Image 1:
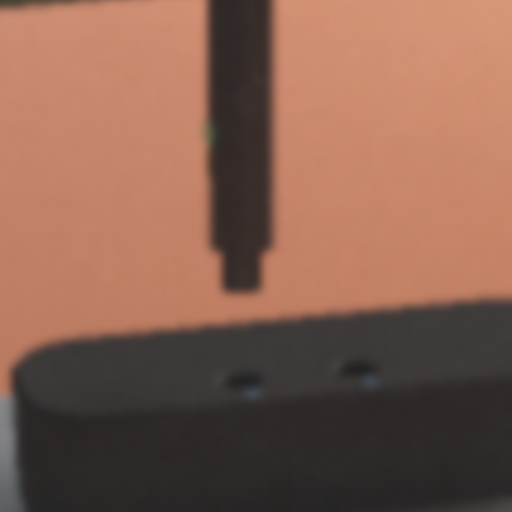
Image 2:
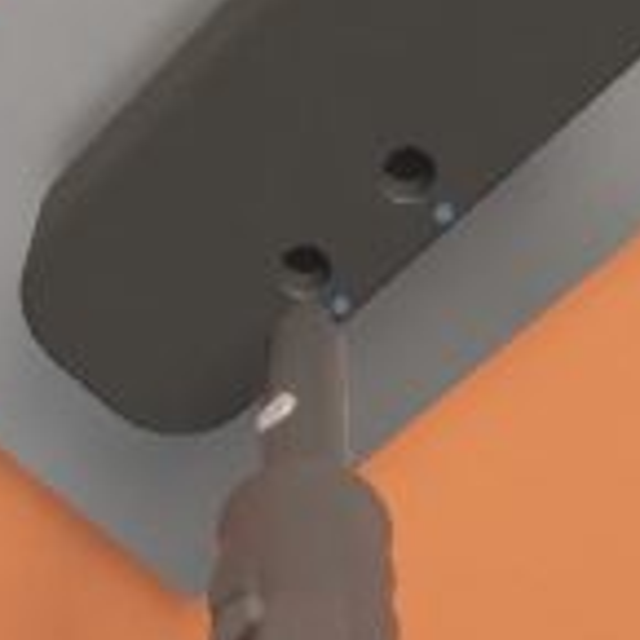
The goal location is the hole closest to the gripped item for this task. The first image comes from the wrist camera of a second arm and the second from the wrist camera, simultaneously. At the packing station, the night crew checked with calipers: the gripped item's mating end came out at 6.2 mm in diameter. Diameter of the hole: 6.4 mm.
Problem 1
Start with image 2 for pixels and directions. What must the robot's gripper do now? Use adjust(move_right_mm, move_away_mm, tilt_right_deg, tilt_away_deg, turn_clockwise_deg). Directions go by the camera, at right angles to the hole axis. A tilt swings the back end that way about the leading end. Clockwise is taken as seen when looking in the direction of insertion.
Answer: adjust(0.0, 0.0, 0, 0, 0)
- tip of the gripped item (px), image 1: (241, 288)
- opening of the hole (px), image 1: (241, 380)
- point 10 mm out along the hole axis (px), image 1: (241, 313)
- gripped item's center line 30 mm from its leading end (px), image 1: (240, 70)
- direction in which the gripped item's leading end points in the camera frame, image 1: [0.05, 0.90, 0.43]
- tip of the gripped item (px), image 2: (305, 323)
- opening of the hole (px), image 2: (305, 271)
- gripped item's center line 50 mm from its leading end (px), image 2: (304, 571)
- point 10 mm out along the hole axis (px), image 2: (305, 308)
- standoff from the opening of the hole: 14 mm
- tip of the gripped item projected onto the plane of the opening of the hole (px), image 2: (305, 271)
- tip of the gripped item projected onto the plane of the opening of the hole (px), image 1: (241, 380)
